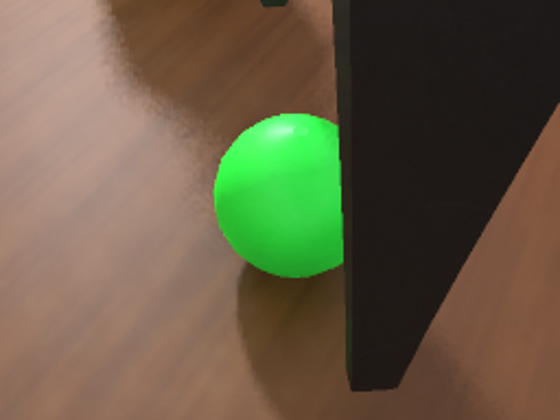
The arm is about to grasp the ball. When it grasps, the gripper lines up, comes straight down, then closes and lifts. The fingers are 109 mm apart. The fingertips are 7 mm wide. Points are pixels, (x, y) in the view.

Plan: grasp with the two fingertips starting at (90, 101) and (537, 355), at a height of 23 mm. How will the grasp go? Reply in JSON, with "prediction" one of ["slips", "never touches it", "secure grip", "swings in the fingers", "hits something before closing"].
{"prediction": "slips"}
